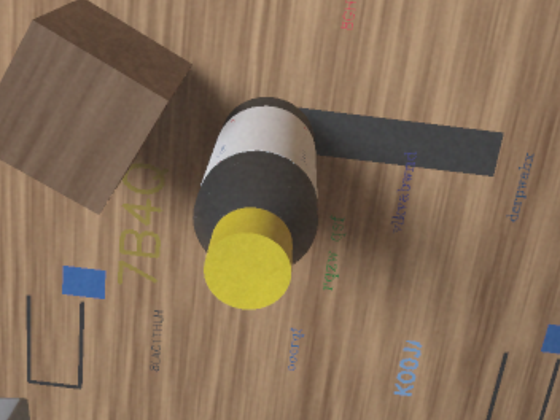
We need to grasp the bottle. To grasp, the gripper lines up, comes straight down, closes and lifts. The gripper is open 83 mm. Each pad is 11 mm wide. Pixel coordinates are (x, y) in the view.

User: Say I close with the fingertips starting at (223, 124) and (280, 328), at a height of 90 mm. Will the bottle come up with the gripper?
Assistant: Yes.
